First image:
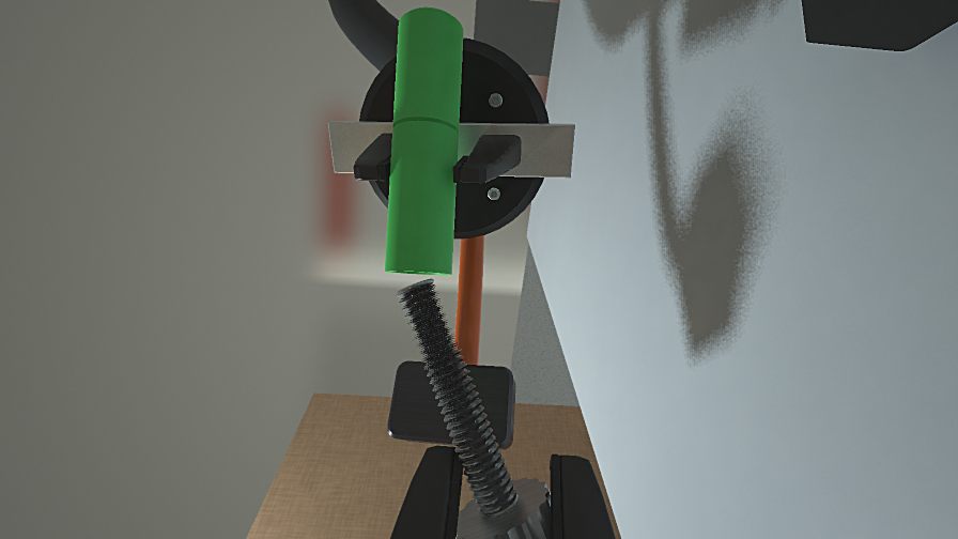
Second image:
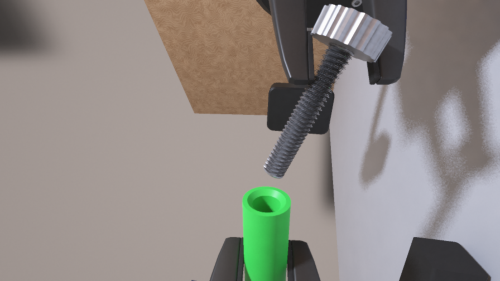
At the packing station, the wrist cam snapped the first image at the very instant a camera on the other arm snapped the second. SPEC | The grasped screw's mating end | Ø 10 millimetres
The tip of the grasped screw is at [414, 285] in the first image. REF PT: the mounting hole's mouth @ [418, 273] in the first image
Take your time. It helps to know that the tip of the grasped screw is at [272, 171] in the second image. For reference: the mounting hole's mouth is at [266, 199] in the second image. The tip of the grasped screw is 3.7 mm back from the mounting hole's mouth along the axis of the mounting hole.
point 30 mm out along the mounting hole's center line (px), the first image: [412, 383]
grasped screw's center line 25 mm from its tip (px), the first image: [452, 384]
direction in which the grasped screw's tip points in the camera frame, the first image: [-0.37, -0.93, 0.08]
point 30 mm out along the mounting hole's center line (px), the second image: [267, 124]
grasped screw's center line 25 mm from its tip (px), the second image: [300, 122]
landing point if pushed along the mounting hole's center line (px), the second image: [272, 179]
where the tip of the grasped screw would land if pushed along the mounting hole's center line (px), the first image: [415, 270]
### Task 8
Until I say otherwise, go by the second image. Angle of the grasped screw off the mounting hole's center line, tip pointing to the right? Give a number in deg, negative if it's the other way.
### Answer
-24
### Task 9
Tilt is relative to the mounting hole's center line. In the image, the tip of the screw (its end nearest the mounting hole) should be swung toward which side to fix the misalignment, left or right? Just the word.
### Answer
right
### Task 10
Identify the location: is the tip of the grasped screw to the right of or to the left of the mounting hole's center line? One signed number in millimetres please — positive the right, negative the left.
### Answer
2.3
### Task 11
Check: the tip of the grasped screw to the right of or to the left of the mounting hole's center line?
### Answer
right
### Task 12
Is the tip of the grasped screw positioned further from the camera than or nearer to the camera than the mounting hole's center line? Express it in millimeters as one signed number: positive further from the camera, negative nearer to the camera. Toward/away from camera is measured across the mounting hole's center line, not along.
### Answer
15.1
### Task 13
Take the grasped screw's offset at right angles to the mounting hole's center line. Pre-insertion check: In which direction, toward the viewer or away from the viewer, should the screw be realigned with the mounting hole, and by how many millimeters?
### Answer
Toward the viewer, 15.1 mm
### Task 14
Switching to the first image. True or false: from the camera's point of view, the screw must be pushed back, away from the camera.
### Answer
True
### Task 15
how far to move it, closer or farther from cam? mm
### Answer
farther, 15.2 mm
